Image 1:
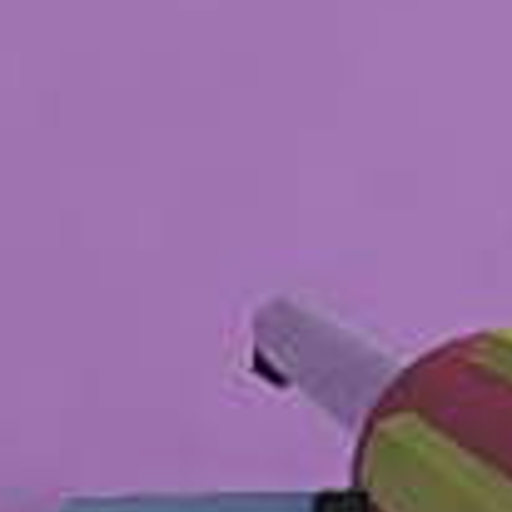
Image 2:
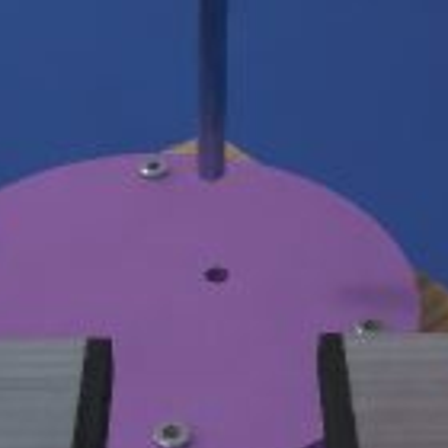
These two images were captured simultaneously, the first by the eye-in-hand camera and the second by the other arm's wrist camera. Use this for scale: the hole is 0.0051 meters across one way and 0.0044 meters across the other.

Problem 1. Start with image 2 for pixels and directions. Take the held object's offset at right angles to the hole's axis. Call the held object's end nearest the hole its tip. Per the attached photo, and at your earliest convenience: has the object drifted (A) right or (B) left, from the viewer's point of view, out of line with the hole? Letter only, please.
B
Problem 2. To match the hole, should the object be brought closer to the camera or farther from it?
Farther
